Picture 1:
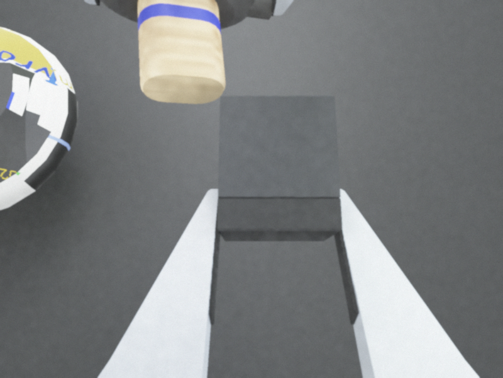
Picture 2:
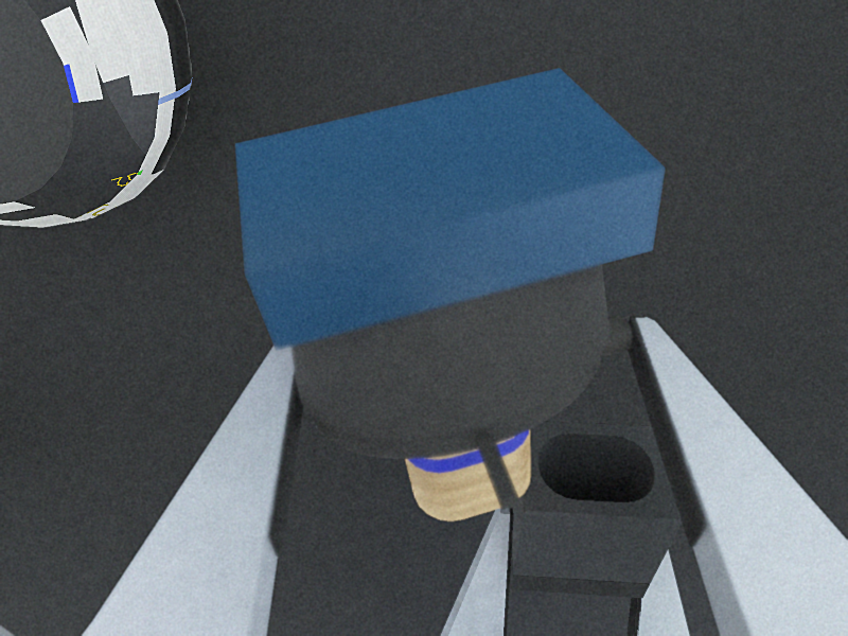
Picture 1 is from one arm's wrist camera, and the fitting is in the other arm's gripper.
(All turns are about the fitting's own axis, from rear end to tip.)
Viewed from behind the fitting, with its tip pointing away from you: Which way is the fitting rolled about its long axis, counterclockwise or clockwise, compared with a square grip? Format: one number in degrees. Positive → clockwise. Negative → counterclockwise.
-13.3
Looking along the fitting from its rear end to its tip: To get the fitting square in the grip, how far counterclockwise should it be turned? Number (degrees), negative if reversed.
-13.3
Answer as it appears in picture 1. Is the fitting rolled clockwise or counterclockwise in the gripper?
Clockwise
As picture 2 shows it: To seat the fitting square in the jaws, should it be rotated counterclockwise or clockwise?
Clockwise
